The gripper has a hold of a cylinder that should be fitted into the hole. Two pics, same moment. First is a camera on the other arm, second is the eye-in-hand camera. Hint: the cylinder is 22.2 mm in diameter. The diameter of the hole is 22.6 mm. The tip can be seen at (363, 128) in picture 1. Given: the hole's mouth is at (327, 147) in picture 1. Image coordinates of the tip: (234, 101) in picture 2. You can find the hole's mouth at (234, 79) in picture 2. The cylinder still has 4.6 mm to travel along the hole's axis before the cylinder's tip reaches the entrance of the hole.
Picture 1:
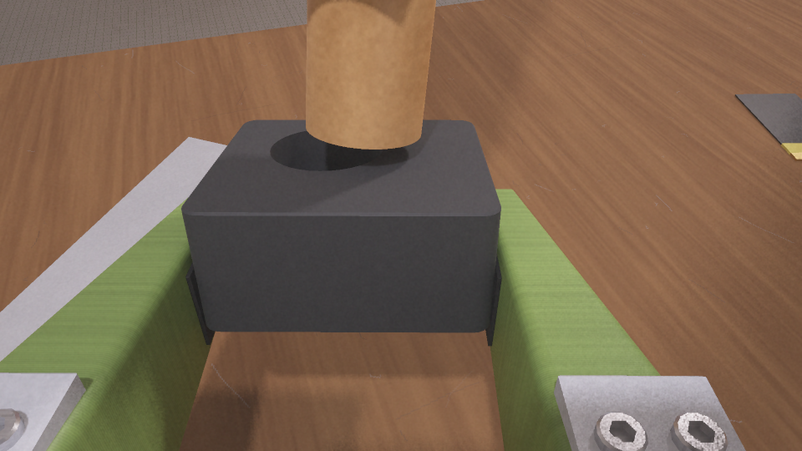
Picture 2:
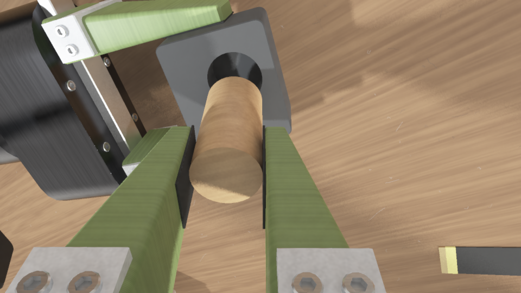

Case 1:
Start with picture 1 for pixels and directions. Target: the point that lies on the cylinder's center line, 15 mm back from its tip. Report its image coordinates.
(368, 49)

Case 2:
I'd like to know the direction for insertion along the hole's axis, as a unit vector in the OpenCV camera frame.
[0.00, 0.88, 0.48]

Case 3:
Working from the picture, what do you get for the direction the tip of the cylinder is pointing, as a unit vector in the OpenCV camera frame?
[-0.09, 0.89, 0.45]

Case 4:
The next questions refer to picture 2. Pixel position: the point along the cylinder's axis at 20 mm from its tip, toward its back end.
(231, 128)

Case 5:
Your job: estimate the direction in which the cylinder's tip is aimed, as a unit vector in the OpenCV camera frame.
[0.00, -0.58, 0.82]

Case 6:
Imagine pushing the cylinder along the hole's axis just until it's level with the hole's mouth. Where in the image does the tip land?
(236, 96)

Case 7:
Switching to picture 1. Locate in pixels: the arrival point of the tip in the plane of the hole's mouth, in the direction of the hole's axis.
(364, 151)

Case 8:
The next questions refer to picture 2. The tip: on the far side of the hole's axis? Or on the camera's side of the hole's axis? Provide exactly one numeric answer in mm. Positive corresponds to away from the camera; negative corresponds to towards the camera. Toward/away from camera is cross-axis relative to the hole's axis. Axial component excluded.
7.3

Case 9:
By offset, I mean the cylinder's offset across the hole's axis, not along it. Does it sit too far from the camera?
Yes.

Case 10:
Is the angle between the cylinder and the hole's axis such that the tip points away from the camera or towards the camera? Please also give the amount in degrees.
3.2° towards

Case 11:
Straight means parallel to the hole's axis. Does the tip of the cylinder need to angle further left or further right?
Further right
